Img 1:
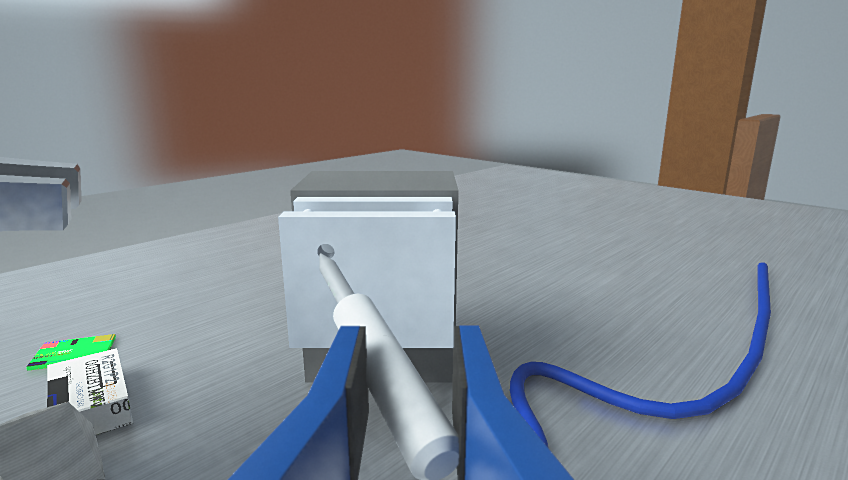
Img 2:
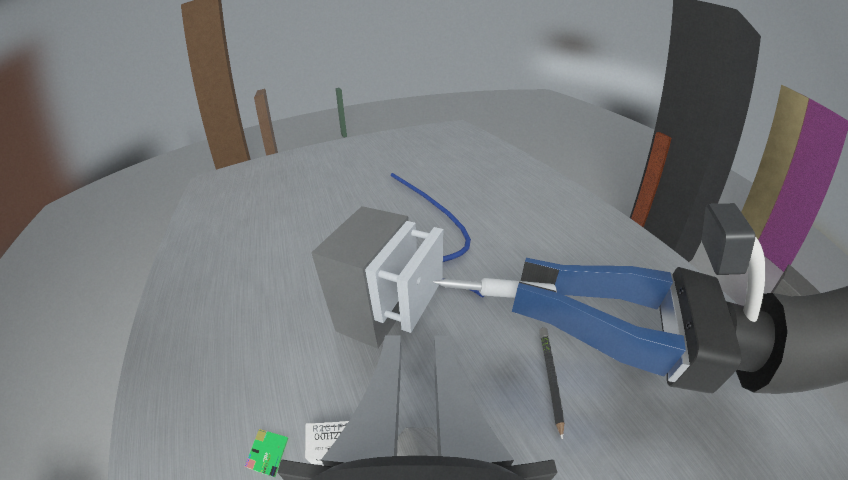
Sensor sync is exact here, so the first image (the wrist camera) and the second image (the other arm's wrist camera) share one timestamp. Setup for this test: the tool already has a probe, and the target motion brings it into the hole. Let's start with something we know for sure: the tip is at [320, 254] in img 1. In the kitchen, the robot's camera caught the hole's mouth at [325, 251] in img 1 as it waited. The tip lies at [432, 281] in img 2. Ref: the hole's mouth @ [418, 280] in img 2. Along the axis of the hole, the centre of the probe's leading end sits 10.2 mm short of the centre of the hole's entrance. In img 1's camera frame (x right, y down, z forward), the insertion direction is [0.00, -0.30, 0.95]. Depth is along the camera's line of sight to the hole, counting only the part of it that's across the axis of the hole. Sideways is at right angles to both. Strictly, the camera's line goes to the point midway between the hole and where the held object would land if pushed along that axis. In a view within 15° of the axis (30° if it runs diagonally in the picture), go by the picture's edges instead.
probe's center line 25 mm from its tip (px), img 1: [343, 294]
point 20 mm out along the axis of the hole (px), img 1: [314, 272]
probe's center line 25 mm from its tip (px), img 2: [470, 285]
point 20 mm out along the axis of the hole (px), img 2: [446, 288]
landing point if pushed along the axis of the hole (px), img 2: [418, 277]
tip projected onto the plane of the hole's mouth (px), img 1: [326, 244]
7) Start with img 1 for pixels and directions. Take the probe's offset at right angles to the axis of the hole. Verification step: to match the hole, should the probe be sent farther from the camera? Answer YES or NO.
YES
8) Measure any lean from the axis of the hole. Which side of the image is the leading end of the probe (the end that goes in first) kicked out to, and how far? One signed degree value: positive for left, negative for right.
27.3°
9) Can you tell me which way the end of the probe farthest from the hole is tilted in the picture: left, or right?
Right
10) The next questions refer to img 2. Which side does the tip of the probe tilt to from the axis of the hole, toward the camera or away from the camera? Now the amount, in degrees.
25.7° toward
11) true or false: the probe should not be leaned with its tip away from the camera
false
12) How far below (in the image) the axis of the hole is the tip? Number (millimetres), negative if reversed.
-2
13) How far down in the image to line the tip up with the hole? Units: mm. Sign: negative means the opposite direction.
2
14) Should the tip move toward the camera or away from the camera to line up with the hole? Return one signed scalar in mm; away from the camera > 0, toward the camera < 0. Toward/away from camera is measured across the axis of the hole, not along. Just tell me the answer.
2
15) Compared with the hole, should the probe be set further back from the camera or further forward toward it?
Further back
